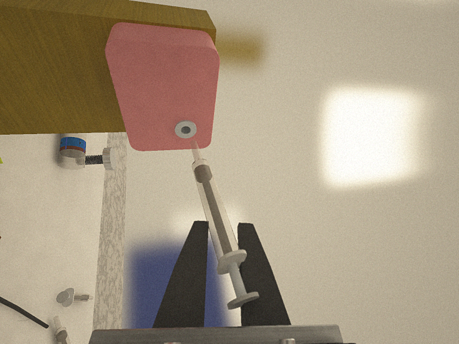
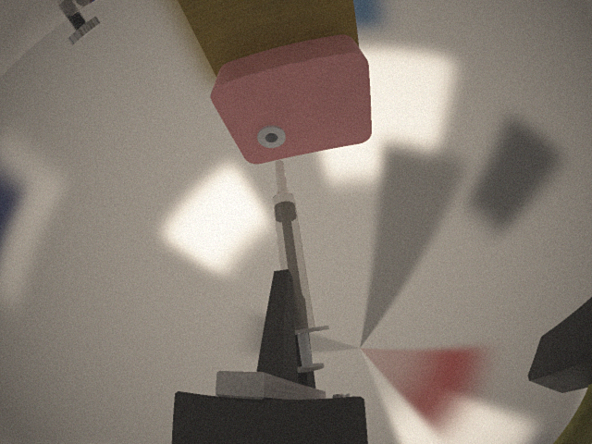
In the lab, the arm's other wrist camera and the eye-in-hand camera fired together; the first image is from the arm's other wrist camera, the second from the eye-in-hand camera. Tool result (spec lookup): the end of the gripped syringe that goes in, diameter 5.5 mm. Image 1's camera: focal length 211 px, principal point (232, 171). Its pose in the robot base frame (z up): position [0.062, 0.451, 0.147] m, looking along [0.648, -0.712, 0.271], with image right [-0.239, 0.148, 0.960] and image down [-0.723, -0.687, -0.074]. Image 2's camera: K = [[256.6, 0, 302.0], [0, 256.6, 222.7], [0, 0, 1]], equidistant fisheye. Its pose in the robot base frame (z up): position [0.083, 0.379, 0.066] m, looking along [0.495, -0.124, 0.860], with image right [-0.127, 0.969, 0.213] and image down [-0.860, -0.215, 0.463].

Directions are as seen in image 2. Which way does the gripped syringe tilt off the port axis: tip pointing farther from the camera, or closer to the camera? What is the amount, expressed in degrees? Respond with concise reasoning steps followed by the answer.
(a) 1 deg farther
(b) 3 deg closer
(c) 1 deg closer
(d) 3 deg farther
Tip at (278, 162)
50 mm back along its center line: (291, 254)
If it were straight, that would be at (282, 252)
The difference has a component of 2.8 px farther from the camera
At about 0.92 px/mm, that's 2.8 / 0.92 = 3.0 mm
Its rear end leans asin(3.0 / 50) = 3° that way, so its tip points closer to the camera
Answer: b
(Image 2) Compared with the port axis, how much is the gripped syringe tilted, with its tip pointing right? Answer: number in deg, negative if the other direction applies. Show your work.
Tip at (278, 162)
50 mm back along its center line: (291, 254)
If it were straight, that would be at (282, 252)
The difference has a component of 9.0 px right
At about 2.37 px/mm, that's 9.0 / 2.37 = 3.8 mm
Its rear end leans asin(3.8 / 50) = 4° that way, so its tip points left
Answer: -4
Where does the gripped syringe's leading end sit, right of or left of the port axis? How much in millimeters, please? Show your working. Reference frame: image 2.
Tip at (278, 162), port at (271, 137)
Gap along the axis ≈ 17.1 mm
Pushed straight in, it lands at (278, 140)
Its miss has a component of 7.0 px right
Scale that way ≈ 1.79 px/mm
Offset = 7.0 / 1.79 = 3.9 mm
Answer: right, 3.9 mm
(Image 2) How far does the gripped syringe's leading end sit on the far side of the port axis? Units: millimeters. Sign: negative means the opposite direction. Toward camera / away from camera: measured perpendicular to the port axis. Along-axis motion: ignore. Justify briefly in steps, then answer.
Image 2: tip at (278, 162), port at (271, 137)
Image 1: tip at (193, 142), port at (185, 130)
Let g be the gap along the axis, d the offset away from image 2's camera, and s the offset to the right in image 2
s ≈ 3.9 mm
In image 2 it looks 13.0 mm out along the axis: 0.66 g + 0.75 d - 0.02 s = 13.0
In image 1 it looks 3.6 mm across the axis (right is positive): 0.92 d + 0.39 s = 3.6
Solving: g = 17.2 mm, d = 2.3 mm
Answer: 2.3
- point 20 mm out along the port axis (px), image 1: (188, 149)
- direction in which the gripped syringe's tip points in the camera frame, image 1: [-0.32, -0.71, 0.63]
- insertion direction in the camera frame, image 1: [-0.23, -0.76, 0.61]
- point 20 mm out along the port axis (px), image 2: (271, 163)
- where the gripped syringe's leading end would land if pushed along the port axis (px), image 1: (190, 126)
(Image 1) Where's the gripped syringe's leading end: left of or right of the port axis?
right
